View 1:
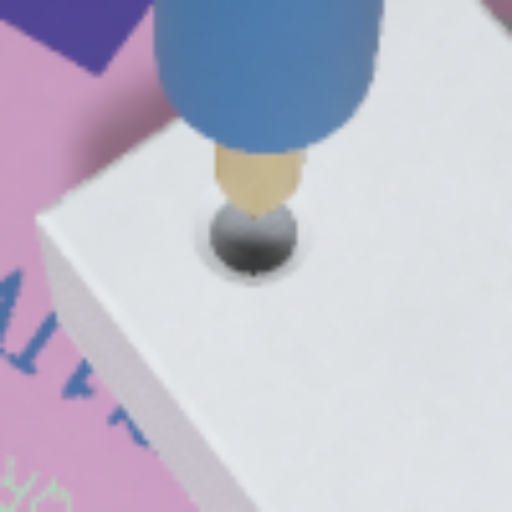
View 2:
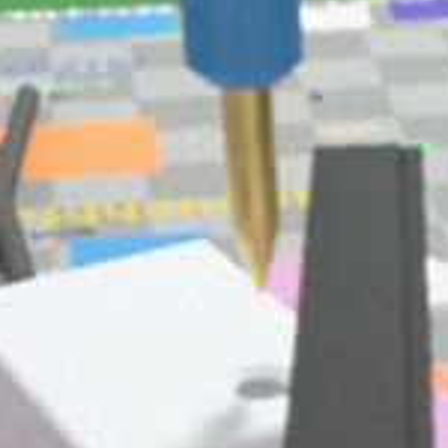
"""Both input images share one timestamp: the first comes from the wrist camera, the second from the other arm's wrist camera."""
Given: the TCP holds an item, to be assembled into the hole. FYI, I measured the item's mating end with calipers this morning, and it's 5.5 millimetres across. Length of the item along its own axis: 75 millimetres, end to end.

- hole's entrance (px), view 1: (253, 227)
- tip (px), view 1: (255, 214)
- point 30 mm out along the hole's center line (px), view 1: (244, 37)
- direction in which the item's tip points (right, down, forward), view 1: [-0.04, 0.41, 0.91]
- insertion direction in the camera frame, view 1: [0.00, 0.44, 0.90]
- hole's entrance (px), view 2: (261, 381)
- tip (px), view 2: (260, 293)
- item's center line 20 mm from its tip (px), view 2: (248, 122)
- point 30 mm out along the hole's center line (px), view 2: (252, 130)
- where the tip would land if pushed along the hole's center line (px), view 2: (262, 368)
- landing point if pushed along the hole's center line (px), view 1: (258, 267)
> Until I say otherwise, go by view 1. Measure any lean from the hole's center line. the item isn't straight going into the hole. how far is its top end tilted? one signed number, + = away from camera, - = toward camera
-2°
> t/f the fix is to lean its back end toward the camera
false
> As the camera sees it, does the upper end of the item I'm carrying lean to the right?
Yes
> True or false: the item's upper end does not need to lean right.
true
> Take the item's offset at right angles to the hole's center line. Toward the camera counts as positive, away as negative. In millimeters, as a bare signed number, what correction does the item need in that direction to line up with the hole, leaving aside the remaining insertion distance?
-3
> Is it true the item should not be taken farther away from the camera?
No
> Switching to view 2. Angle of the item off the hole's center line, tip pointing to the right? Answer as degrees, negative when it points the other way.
2
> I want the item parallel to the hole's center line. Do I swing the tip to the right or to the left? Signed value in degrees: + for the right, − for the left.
-2
